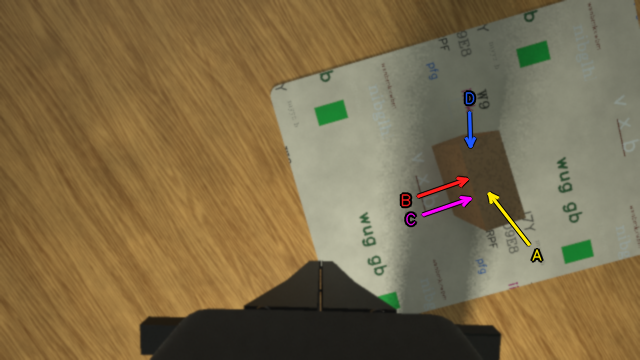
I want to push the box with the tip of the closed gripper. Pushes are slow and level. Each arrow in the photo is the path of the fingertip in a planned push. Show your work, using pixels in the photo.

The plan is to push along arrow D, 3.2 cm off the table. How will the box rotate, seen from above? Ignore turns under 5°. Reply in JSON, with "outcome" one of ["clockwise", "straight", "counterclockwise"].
Center of mass: [473, 178]
Path: [469, 112] to [470, 146]
The line of the push goes through the center of mass.
That leaves almost no lever to turn it.
Answer: {"outcome": "straight"}
